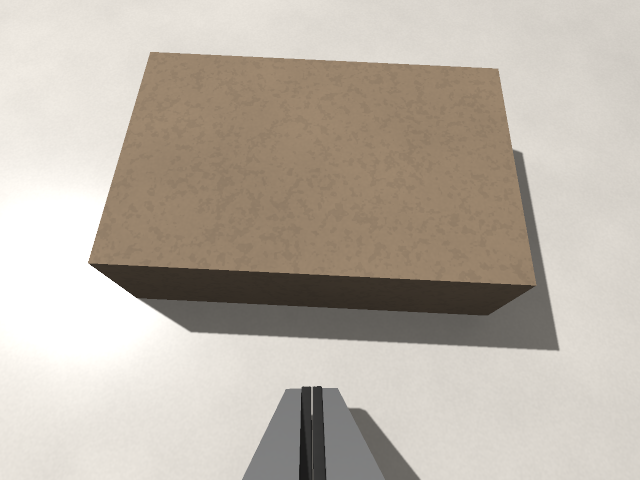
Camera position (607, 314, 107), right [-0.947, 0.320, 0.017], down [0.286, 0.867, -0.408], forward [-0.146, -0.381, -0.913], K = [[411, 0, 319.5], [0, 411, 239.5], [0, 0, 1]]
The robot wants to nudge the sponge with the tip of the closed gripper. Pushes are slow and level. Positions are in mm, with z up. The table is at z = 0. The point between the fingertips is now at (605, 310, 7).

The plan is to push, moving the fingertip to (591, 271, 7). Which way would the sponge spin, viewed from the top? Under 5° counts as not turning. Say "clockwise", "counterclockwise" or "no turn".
no turn

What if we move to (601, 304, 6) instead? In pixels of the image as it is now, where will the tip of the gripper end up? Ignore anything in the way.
(323, 371)

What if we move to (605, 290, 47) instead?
(271, 259)

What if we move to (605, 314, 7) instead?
(318, 425)
